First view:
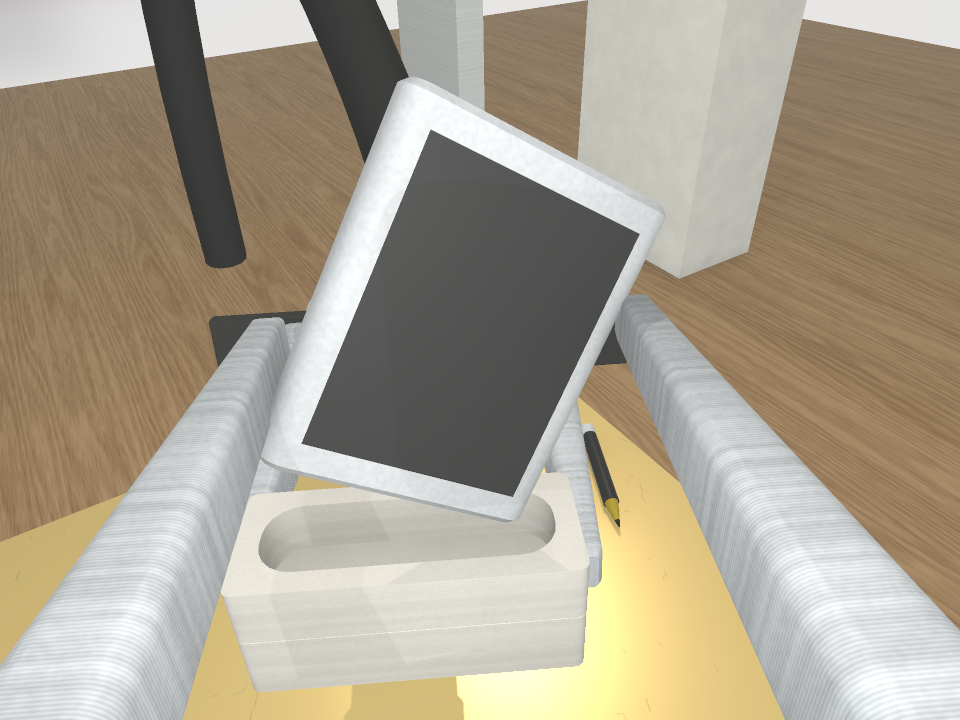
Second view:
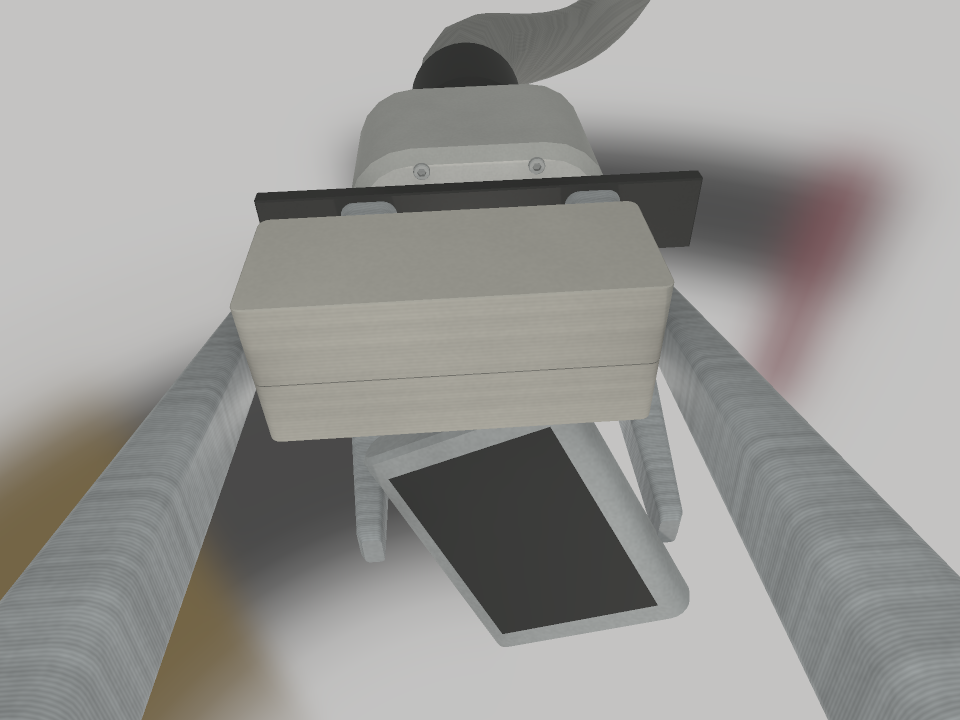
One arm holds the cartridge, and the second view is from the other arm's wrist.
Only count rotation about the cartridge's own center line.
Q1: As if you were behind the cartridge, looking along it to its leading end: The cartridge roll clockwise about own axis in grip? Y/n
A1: No
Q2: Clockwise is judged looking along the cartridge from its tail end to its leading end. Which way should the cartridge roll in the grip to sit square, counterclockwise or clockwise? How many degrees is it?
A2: 19 deg clockwise
